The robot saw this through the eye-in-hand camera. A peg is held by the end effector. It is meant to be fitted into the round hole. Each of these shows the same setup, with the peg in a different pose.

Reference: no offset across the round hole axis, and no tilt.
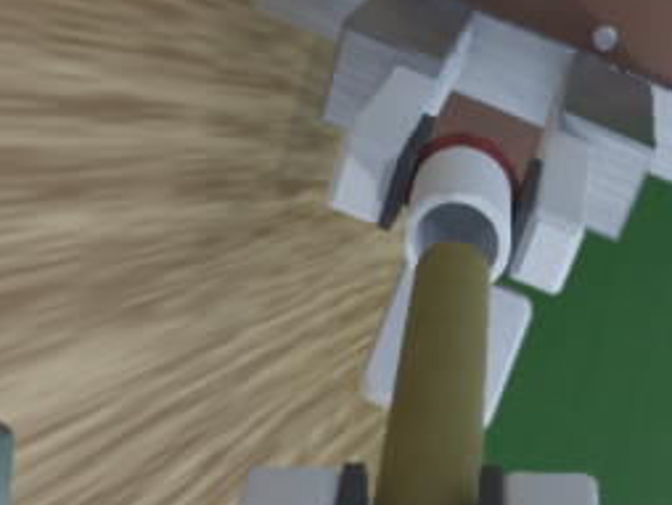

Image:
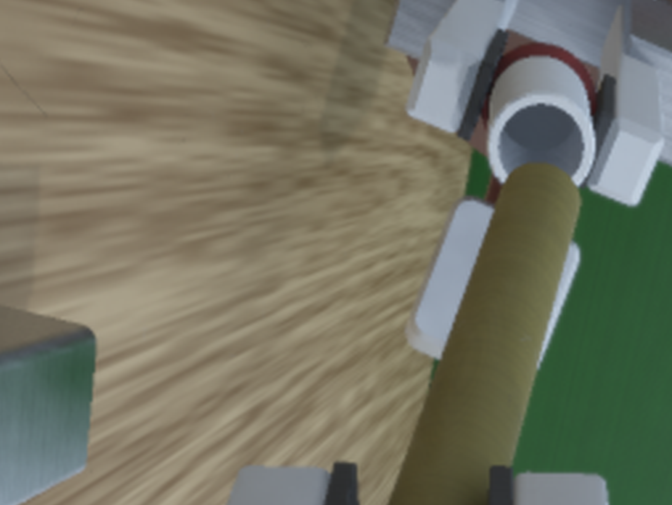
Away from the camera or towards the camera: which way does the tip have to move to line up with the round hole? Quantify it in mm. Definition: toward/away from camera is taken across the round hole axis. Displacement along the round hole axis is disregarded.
0 mm
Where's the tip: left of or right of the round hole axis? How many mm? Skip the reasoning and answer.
0 mm

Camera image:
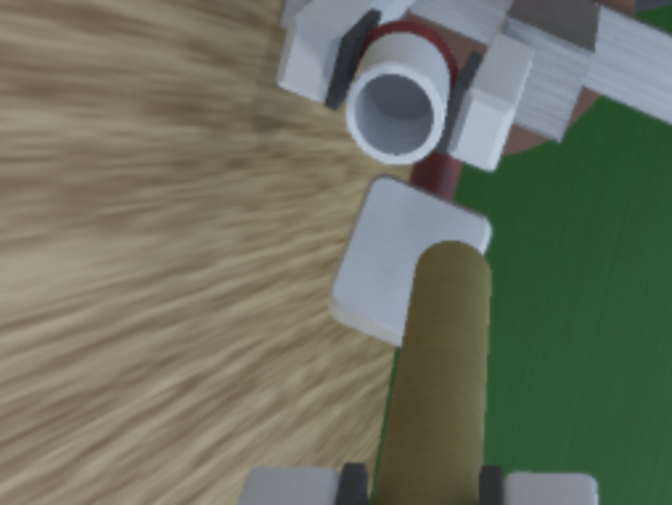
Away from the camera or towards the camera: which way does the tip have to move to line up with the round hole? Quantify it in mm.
towards, 8 mm
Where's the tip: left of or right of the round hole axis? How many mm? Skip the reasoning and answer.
right, 13 mm
